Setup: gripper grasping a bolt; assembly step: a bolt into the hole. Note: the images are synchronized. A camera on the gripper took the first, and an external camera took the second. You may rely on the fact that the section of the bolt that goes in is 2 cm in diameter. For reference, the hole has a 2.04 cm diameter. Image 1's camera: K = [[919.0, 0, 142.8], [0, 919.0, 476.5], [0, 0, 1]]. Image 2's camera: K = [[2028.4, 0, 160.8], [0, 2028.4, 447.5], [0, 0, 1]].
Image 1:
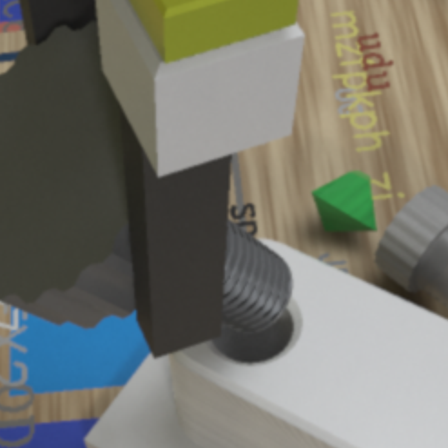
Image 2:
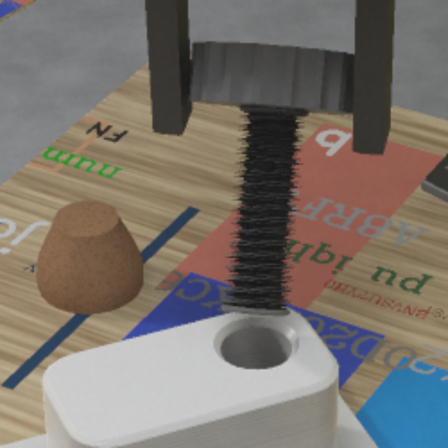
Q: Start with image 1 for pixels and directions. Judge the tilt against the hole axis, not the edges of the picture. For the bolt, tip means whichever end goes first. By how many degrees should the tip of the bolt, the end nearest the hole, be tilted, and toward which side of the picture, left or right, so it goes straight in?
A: 29.3° to the left

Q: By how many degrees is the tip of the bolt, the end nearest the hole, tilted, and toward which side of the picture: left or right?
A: 29.3° to the right

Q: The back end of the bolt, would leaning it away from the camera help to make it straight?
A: Yes

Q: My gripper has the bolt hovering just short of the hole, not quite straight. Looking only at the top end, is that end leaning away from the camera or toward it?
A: Toward the camera.

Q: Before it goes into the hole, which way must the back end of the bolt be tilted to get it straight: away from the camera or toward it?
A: The back end must be tilted 15.9° away from the camera.

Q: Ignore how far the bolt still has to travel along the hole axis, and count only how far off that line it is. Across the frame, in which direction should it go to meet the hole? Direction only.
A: left

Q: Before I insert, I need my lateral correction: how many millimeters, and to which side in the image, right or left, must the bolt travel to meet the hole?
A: 1.0 mm, left

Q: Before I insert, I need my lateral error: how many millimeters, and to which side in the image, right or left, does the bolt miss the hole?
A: 1.0 mm, right
